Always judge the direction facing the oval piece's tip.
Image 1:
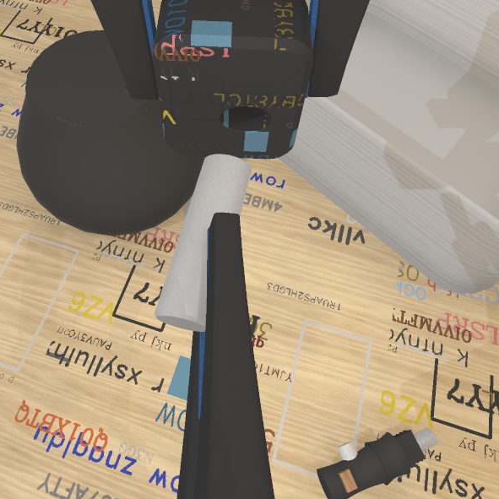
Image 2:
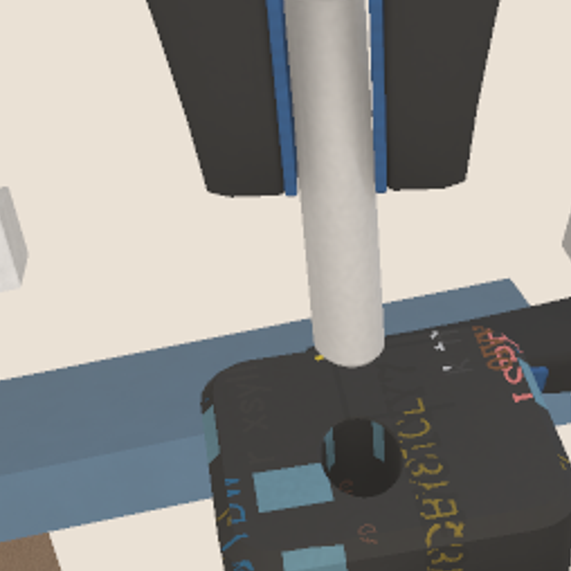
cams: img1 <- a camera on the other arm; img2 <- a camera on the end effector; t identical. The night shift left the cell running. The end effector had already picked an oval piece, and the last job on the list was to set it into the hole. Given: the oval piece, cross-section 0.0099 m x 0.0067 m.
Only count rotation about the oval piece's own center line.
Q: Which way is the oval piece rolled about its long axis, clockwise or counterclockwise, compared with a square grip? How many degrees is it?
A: 10.1° clockwise
